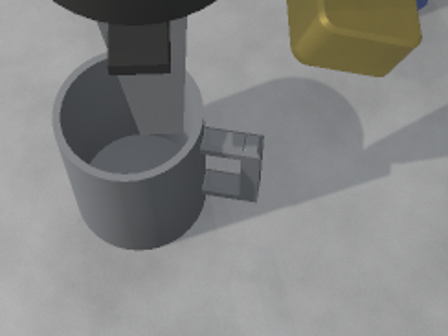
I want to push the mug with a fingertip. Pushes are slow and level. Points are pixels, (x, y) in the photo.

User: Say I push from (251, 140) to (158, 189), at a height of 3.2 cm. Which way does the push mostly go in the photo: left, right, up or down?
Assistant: left

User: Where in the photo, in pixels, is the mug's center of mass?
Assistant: (149, 160)

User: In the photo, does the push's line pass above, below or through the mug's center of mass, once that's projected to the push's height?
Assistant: Below it

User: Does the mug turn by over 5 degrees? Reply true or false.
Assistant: true
